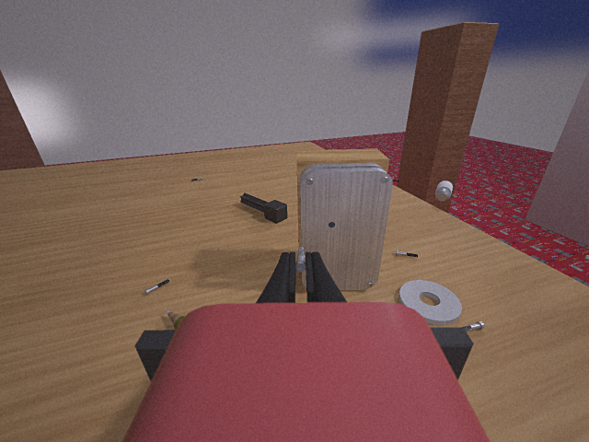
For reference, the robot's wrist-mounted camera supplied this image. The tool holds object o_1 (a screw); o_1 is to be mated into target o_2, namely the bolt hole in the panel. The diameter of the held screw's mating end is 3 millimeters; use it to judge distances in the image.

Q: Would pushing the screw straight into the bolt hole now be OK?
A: No. Swing the screw's rear end 9.7 deg to the far side, pivoting on its tip. Move the screw 18.8 mm right and 14.1 mm to the far side. Then slide it straight in.
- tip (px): (301, 249)
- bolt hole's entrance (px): (331, 224)
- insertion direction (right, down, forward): [0.00, -0.47, 0.88]
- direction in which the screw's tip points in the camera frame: [0.04, -0.32, 0.95]
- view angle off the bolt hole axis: 29.6 deg
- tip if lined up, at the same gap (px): (342, 267)
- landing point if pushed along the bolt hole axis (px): (299, 210)
